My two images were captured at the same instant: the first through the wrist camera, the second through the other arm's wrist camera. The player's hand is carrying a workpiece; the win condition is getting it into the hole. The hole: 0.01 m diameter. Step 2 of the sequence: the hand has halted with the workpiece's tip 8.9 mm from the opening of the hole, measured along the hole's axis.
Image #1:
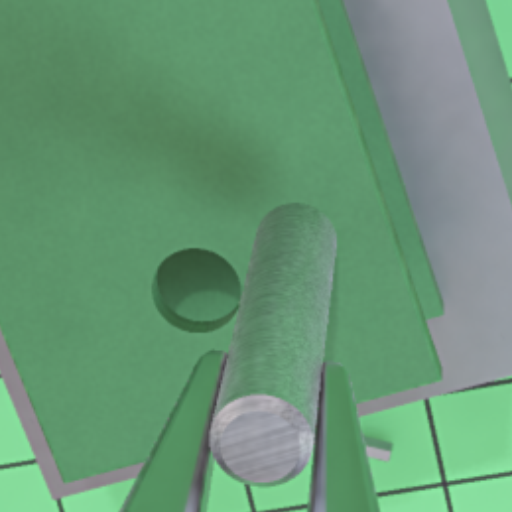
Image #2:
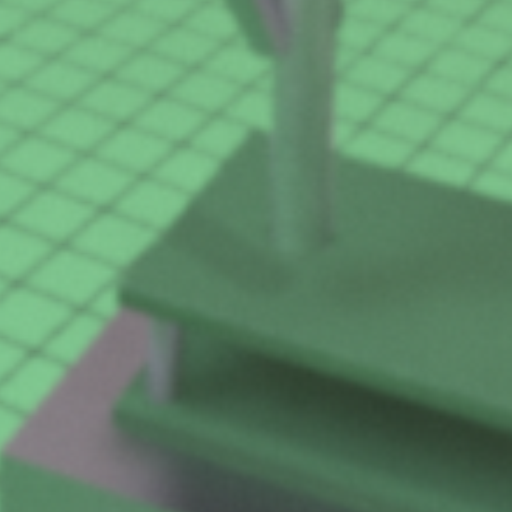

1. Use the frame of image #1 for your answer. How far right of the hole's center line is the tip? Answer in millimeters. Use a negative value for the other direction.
8.3

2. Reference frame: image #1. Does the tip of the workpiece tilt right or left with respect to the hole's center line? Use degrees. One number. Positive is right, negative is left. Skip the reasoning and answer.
-2

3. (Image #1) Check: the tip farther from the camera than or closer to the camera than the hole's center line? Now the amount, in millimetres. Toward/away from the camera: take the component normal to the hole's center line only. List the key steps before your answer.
Image #1: tip at (296, 237), hole at (196, 291)
Image #2: tip at (300, 243), hole at (301, 233)
Let g be the gap along the axis, d the offset away from image #1's camera, and s the offset to the right in image #1
s ≈ 8.3 mm
In image #1 it looks -8.9 mm out along the axis: 0.37 g + 0.93 d - 0.05 s = -8.9
In image #2 it looks -1.3 mm out along the axis: 0.82 g + 0.48 d - 0.31 s = -1.3
Solving: g = 9.0 mm, d = -12.7 mm
Final answer: closer, 12.7 mm

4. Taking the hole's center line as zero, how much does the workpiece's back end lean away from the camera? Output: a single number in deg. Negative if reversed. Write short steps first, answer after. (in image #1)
If it were straight, the workpiece would be seen about 19° from end-on
It's seen about 22° from end-on
Its back end leans 22 - 19 = 3° farther from the camera, so its tip points closer to the camera
Final answer: 3
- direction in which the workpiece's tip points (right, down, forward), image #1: [0.09, -0.38, 0.92]
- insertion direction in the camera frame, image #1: [0.11, -0.34, 0.94]
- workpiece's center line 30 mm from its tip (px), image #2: (304, 47)
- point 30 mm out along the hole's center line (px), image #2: (315, 51)
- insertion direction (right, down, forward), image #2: [-0.08, 0.93, 0.36]
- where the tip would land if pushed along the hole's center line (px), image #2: (296, 298)
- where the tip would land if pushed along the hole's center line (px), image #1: (303, 211)

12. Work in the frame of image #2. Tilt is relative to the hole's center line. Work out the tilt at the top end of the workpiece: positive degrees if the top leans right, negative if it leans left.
-3°

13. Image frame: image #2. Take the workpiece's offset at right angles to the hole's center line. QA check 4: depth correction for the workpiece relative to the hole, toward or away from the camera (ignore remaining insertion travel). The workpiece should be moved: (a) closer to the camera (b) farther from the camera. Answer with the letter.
b

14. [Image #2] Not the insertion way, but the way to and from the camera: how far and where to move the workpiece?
15.2 mm farther from the camera
